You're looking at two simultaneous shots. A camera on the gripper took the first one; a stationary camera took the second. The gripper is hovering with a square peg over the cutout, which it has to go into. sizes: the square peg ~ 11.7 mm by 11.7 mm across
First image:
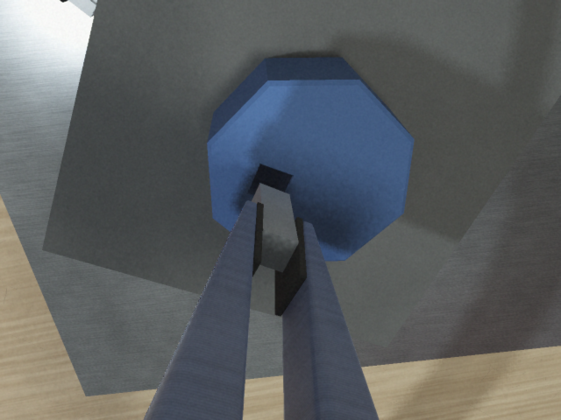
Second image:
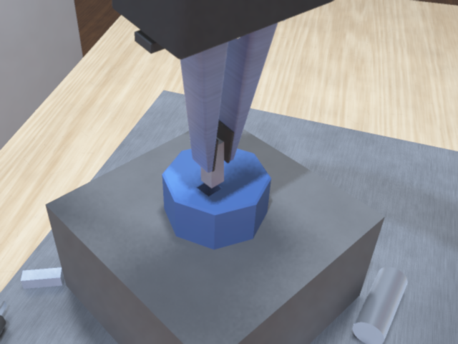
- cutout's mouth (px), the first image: (270, 184)
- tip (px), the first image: (268, 202)
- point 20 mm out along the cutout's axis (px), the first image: (272, 210)
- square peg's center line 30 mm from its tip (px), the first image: (272, 244)
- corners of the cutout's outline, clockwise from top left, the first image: (260, 164), (292, 175), (279, 204), (247, 193)
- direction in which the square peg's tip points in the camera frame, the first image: [-0.06, -0.45, 0.89]
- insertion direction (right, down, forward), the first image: [-0.05, -0.49, 0.87]
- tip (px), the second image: (212, 180)
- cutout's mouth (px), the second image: (209, 187)
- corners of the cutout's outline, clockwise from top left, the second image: (196, 187), (209, 179), (221, 188), (208, 196)
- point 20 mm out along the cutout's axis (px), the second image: (209, 166)
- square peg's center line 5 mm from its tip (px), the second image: (212, 175)
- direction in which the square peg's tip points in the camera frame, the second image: [-0.01, 0.78, 0.63]
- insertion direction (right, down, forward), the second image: [-0.04, 0.76, 0.65]
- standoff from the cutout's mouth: 8.5 mm
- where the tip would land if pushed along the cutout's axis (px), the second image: (212, 189)
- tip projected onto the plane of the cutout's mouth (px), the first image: (267, 191)
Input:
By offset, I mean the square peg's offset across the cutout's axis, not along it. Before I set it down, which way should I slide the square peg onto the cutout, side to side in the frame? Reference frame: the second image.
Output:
Left
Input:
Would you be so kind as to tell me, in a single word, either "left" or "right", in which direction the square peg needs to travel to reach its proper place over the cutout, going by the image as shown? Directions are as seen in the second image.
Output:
left
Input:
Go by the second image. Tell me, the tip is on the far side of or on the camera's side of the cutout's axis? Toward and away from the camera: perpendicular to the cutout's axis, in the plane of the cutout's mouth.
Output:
camera's side
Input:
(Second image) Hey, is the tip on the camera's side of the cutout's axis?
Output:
yes
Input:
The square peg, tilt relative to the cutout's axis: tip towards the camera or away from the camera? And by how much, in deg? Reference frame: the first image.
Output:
away, 2°
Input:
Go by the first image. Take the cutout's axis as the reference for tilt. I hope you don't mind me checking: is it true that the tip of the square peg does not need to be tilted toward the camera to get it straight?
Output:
No
